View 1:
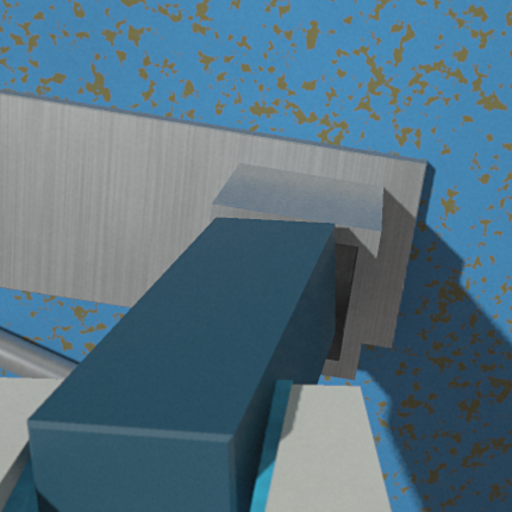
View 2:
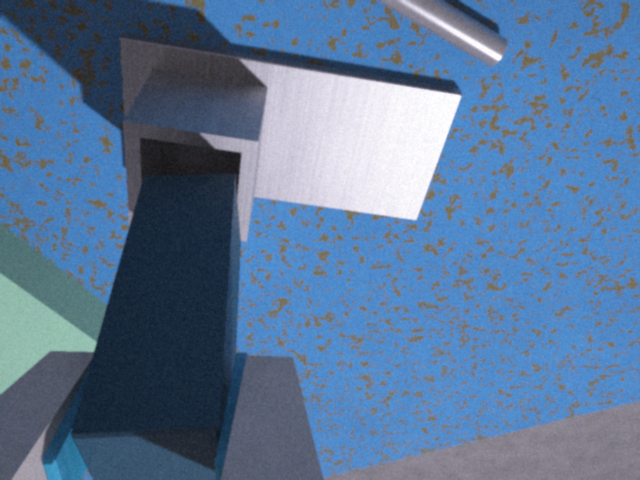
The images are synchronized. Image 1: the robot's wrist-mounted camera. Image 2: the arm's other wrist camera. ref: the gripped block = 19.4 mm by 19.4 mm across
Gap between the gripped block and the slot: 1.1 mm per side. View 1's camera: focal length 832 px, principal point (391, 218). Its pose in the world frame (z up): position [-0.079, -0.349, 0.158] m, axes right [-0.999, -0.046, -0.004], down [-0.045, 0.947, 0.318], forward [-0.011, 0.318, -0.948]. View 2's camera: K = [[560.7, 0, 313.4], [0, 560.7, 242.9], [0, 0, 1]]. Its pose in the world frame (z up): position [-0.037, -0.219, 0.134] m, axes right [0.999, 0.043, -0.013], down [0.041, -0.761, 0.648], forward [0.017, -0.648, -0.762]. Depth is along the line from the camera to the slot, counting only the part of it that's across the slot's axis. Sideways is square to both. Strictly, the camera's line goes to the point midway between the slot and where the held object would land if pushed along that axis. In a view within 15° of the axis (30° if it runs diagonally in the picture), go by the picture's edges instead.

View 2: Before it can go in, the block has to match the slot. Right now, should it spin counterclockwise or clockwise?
clockwise
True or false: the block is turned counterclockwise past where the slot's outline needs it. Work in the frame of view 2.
True
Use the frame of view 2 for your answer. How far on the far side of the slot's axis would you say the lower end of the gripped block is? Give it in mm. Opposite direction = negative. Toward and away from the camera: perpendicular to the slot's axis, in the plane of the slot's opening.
4.0
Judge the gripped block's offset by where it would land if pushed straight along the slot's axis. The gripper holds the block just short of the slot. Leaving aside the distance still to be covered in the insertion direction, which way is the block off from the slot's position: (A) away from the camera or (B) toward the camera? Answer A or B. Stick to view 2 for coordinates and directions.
A
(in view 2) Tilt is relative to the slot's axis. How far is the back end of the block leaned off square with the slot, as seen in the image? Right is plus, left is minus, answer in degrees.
5°
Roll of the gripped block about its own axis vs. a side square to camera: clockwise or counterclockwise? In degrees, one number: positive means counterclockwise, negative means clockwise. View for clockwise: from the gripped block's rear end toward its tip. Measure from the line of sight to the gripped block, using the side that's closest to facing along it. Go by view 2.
13
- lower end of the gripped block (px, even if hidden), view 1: (277, 275)
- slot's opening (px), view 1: (285, 295)
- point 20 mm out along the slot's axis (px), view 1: (268, 351)
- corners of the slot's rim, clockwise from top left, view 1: (229, 225), (358, 246), (339, 361), (215, 342)
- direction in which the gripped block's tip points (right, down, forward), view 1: [0.09, -0.31, 0.95]
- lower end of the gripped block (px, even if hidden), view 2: (195, 209)
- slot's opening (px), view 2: (189, 186)
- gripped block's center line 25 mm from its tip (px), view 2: (183, 288)
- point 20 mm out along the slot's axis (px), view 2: (171, 244)
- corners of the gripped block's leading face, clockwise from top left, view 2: (146, 176), (233, 174), (238, 239), (160, 241)
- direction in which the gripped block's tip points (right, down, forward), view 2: [-0.07, -0.65, 0.75]
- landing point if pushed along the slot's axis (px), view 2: (197, 203)
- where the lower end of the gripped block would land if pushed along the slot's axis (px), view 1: (279, 269)
